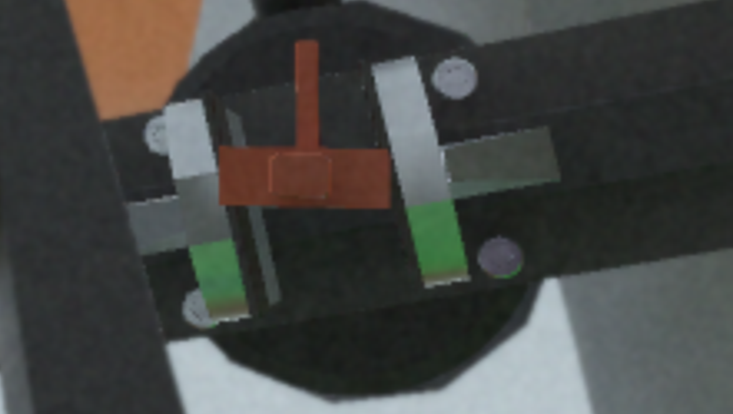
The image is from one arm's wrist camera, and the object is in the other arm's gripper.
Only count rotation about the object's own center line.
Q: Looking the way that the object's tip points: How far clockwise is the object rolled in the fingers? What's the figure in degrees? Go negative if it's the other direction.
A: -12.0
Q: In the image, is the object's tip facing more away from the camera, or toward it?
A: toward
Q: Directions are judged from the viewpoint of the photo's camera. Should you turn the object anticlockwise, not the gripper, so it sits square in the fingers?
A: yes
